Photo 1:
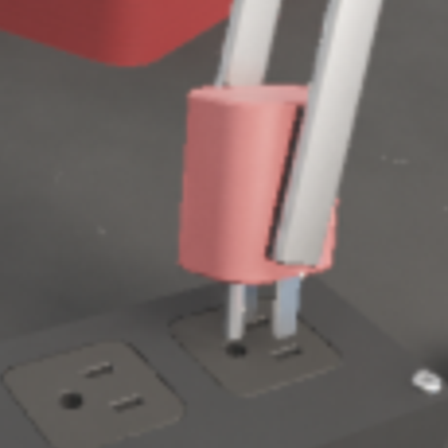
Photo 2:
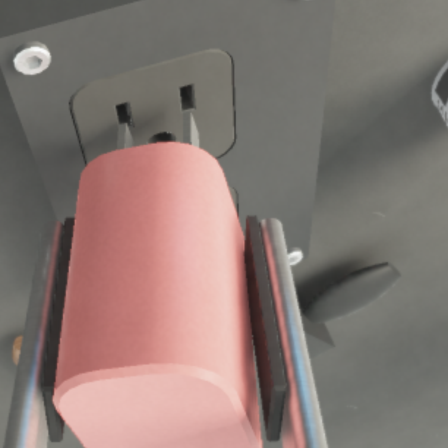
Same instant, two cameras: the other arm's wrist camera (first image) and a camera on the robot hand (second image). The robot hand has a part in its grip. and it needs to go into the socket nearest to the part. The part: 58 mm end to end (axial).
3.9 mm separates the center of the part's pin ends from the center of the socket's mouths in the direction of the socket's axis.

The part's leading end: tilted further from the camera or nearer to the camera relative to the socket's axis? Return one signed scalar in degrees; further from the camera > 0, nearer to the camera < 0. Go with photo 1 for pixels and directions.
-17
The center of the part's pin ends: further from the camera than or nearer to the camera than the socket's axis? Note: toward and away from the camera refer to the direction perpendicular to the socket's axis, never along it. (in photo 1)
nearer
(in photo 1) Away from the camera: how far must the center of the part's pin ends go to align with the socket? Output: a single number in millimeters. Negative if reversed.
+1.7
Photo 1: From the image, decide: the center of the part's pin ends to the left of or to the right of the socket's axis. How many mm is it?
left, 1.6 mm
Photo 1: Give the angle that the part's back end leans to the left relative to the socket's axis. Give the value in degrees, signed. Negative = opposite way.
+5
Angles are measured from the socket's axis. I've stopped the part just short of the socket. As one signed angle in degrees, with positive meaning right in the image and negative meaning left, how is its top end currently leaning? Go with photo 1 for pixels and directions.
-5°
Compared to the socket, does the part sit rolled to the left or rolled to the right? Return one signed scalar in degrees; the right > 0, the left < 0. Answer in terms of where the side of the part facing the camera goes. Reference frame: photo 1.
+9
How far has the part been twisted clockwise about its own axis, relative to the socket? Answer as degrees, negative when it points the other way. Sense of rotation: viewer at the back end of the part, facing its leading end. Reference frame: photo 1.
-9
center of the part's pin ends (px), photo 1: (249, 332)
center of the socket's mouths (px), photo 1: (254, 342)
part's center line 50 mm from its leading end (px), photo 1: (265, 125)
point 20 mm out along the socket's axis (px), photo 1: (266, 274)
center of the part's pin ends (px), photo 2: (165, 145)
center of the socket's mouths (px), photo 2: (158, 124)
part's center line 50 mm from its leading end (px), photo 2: (162, 386)
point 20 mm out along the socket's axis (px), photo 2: (188, 205)
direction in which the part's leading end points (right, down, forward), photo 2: [0.04, -0.67, 0.74]
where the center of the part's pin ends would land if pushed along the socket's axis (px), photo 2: (160, 131)
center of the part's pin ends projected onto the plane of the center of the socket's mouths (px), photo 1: (246, 345)
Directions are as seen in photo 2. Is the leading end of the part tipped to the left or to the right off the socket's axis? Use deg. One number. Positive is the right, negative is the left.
+15
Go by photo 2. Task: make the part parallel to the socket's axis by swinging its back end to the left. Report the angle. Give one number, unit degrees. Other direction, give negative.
-15
